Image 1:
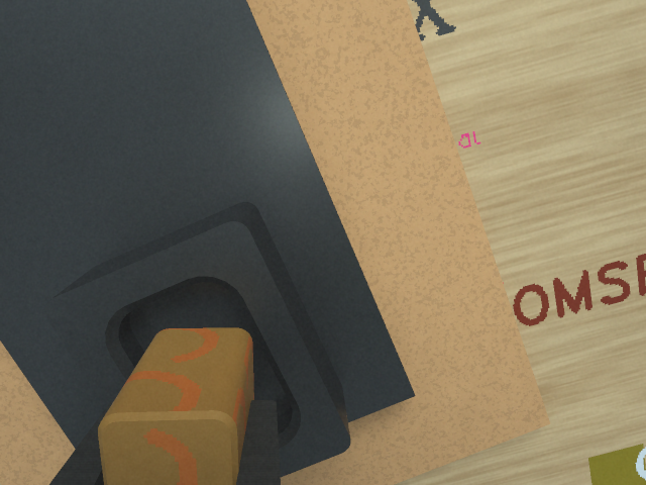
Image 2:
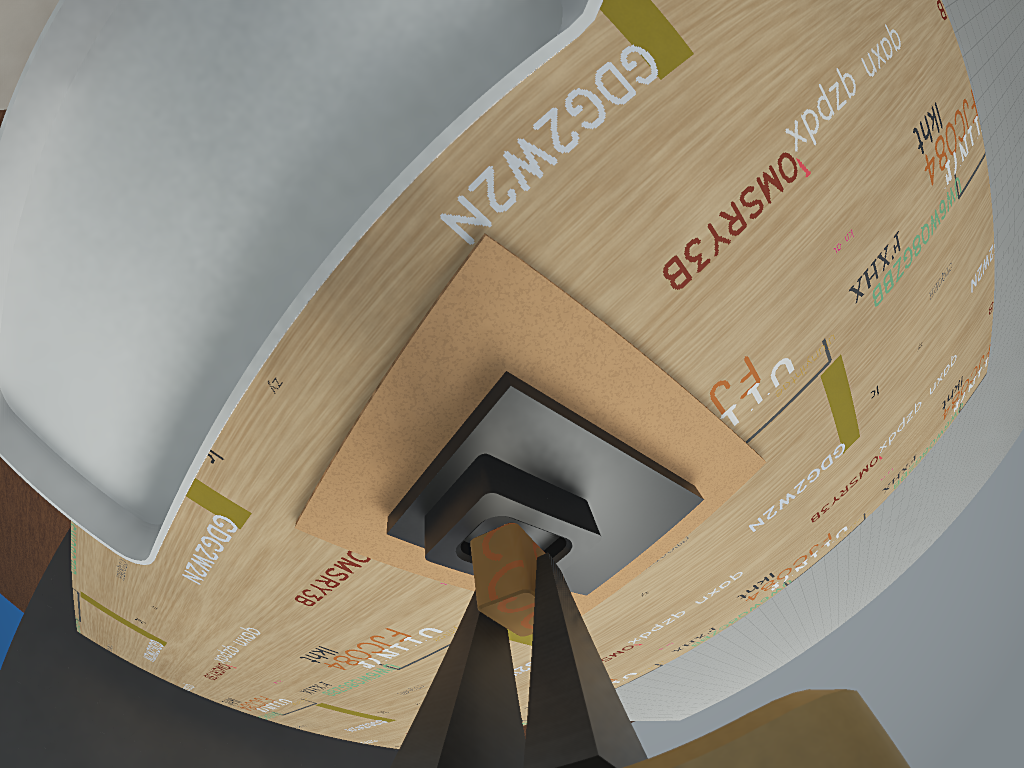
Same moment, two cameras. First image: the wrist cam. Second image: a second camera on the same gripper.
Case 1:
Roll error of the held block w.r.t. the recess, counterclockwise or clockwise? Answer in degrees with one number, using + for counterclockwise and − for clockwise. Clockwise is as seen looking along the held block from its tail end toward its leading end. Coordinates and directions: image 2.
-24
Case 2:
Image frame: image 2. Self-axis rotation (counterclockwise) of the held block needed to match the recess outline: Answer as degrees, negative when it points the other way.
24
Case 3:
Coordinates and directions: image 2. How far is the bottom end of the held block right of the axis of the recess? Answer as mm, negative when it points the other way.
-1.1
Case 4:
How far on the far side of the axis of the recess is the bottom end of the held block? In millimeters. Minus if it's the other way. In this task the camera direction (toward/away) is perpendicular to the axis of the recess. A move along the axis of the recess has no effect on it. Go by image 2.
-2.2
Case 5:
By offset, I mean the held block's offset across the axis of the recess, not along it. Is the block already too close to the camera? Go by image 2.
Yes
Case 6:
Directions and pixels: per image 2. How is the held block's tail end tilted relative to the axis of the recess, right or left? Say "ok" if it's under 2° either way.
ok
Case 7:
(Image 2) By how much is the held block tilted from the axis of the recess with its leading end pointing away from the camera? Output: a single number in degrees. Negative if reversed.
-1
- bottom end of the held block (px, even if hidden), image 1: [207, 399]
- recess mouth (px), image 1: [206, 380]
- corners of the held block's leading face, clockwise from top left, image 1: [157, 330], [248, 329], [252, 462], [168, 464]
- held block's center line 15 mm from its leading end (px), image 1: [186, 468]
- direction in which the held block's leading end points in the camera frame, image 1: [-0.06, -0.25, 0.97]
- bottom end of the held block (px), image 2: [511, 550]
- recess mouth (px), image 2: [515, 550]
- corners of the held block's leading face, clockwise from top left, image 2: [469, 539], [513, 520], [549, 559], [510, 575]
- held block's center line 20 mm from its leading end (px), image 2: [523, 610]
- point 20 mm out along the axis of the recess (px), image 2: [528, 608]
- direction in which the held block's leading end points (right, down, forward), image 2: [-0.15, -0.52, 0.84]
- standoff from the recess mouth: 1.4 mm
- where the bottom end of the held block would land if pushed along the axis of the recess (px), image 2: [511, 546]
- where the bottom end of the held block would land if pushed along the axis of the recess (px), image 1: [208, 394]
